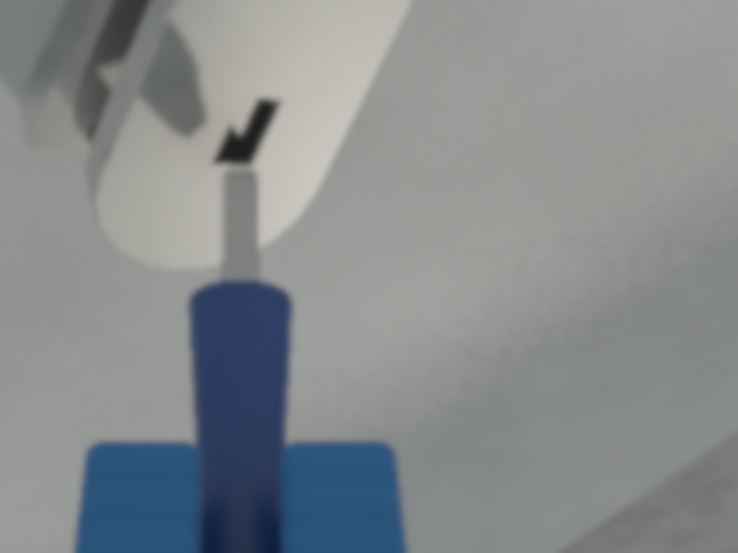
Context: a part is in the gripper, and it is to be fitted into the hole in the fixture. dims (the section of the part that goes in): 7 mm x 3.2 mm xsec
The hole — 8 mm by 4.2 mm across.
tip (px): [240, 189]
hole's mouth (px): [247, 132]
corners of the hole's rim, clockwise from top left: [242, 95], [283, 100], [251, 167], [211, 163]
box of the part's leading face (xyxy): [225, 169, 255, 208]
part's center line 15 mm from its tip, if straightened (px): [291, 335]
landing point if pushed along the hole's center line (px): [230, 159]

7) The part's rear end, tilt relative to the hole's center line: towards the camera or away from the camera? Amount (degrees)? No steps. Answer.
4.3° away

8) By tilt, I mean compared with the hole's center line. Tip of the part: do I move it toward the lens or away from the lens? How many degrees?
Away from the lens, 4.3°

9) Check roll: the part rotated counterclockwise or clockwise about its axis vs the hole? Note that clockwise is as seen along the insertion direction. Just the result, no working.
counterclockwise

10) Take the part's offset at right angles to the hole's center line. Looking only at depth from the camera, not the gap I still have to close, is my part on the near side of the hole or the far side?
It's on the far side.

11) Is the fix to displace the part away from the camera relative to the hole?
No

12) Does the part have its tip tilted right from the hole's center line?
yes

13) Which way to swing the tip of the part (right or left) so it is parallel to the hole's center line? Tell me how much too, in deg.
17.3° left
